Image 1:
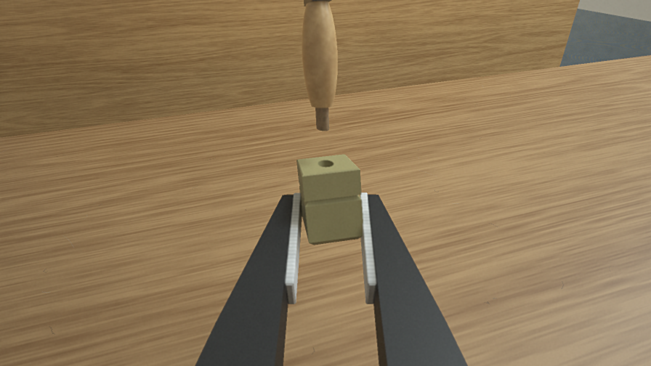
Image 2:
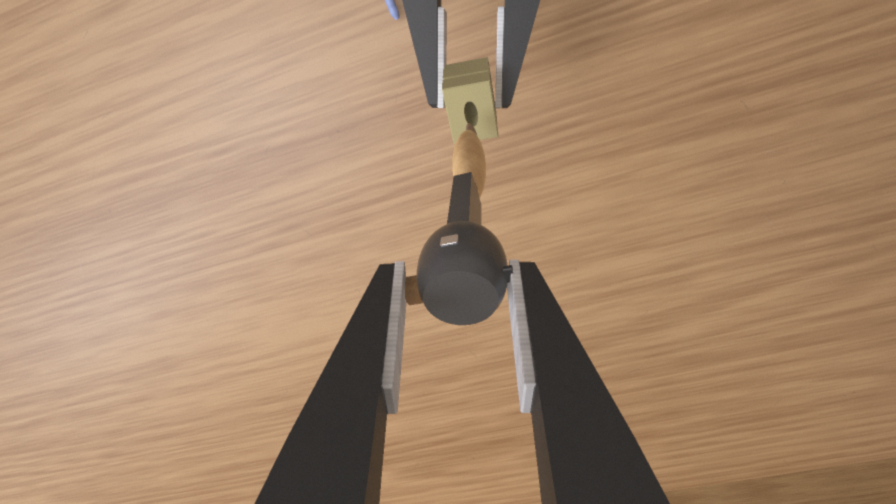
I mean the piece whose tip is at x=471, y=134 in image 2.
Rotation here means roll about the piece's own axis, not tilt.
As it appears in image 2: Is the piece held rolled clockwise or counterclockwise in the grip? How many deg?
counterclockwise, 15.1 degrees
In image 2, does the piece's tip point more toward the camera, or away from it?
away
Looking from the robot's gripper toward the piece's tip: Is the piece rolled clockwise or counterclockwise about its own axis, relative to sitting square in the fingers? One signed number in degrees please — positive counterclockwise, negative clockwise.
15.1
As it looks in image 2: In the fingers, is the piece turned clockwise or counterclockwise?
counterclockwise
